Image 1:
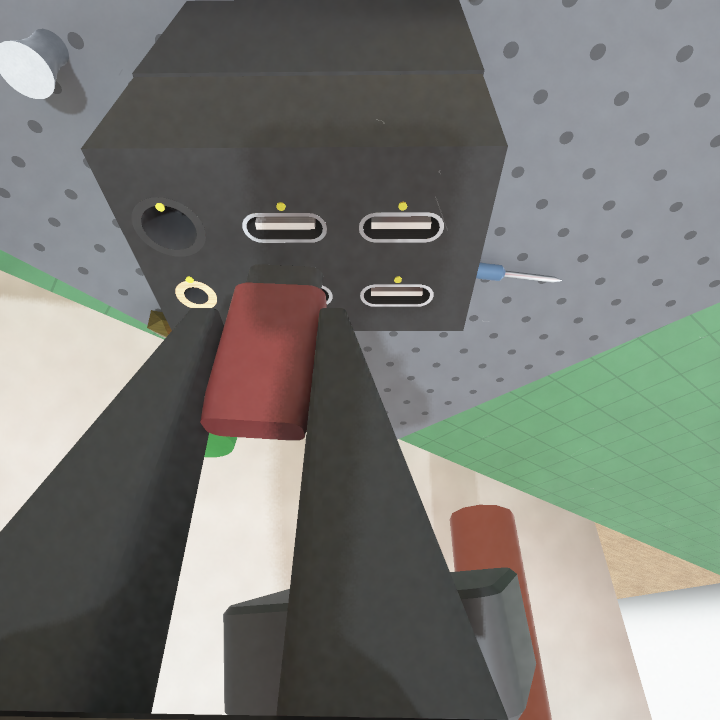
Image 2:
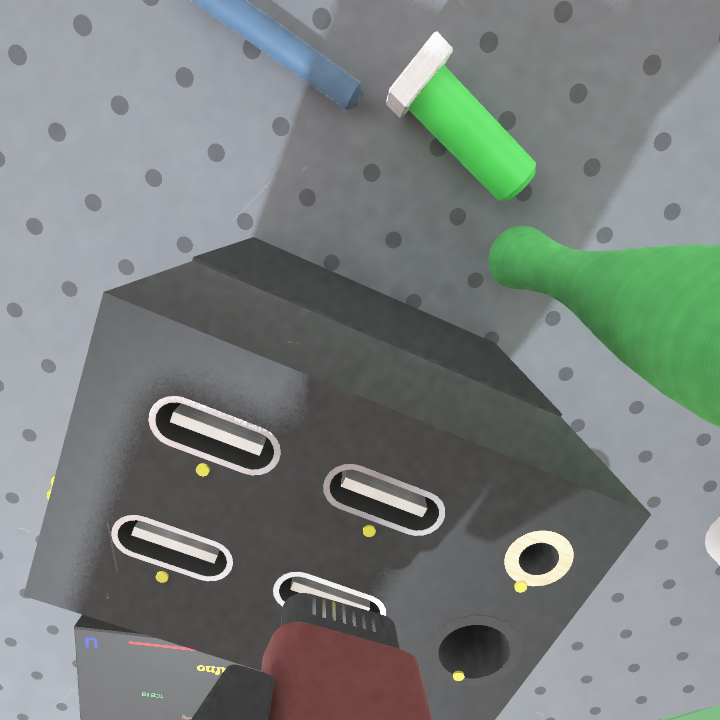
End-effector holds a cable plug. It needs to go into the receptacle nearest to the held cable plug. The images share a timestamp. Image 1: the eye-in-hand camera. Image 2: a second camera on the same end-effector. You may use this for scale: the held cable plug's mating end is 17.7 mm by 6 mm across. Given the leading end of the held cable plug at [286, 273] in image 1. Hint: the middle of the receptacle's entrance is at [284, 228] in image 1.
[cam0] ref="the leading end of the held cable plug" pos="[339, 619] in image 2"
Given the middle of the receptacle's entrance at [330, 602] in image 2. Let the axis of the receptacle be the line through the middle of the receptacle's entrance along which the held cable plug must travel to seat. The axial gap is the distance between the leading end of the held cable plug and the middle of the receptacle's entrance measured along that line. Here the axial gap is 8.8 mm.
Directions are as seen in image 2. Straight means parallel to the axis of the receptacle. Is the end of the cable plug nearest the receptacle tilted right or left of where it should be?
left
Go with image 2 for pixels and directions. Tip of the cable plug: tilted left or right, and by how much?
Left by 5.2°
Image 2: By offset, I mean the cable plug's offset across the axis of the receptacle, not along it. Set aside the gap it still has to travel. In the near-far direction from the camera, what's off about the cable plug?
It's too near the camera.
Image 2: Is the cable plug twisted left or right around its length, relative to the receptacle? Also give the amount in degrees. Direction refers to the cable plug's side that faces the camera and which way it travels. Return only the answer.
0.0 degrees
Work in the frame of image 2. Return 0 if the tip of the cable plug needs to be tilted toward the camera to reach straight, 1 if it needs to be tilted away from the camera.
0
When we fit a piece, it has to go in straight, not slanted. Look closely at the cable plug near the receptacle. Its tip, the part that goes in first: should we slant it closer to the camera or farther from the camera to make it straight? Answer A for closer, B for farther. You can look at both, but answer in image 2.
A
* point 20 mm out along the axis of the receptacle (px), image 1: [274, 286]
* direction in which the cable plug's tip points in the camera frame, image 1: [0.07, -0.84, 0.53]
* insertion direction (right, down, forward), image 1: [0.01, -0.79, 0.61]
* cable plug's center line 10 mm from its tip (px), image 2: [343, 681]
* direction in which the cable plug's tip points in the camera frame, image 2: [-0.09, -0.26, 0.96]
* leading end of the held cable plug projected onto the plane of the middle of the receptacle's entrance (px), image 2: [342, 574]
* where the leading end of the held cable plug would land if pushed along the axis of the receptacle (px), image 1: [290, 249]
